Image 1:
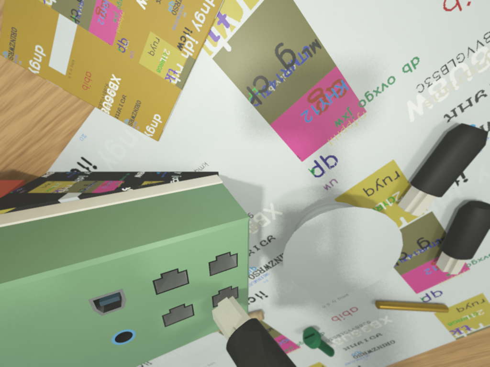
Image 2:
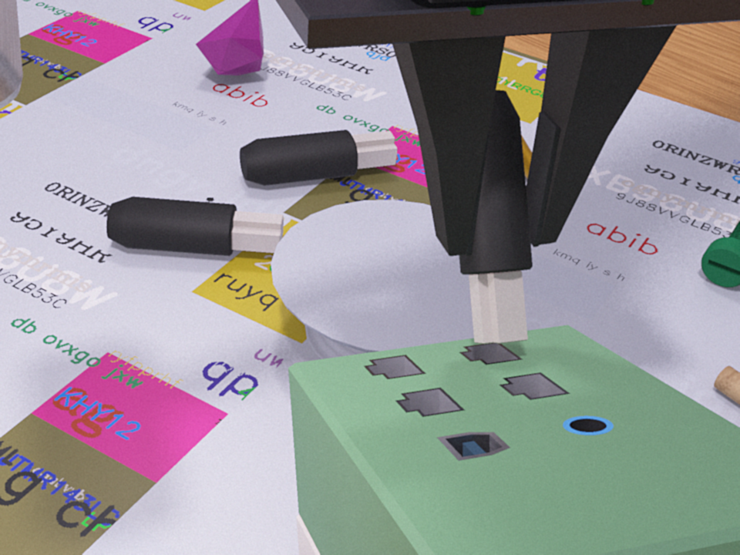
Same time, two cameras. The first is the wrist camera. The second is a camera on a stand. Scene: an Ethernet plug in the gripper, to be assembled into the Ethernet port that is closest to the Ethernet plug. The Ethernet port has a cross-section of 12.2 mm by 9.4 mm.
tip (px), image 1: [222, 306]
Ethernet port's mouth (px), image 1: [225, 297]
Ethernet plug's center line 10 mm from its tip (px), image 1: [235, 323]
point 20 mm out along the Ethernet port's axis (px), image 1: [242, 336]
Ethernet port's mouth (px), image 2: [492, 353]
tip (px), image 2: [502, 340]
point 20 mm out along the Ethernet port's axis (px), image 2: [490, 264]
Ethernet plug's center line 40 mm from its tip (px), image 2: [486, 157]
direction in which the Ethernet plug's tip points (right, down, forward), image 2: [0.09, 1.00, 0.01]
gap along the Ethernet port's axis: 3 mm
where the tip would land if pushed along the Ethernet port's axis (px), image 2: [502, 355]
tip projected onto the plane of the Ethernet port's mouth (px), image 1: [220, 300]

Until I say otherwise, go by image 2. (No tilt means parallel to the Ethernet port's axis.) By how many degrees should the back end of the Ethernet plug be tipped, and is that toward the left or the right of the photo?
4°, toward the right.

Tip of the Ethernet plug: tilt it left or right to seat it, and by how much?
Left by 4°

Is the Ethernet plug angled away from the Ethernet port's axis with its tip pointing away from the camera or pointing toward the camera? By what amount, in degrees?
toward, 13 degrees

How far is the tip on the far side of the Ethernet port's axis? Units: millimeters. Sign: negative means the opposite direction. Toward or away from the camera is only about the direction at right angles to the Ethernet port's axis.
-2

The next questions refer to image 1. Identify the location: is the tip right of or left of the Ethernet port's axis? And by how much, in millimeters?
left, 3 mm

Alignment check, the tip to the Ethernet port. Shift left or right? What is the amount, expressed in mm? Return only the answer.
right, 3 mm
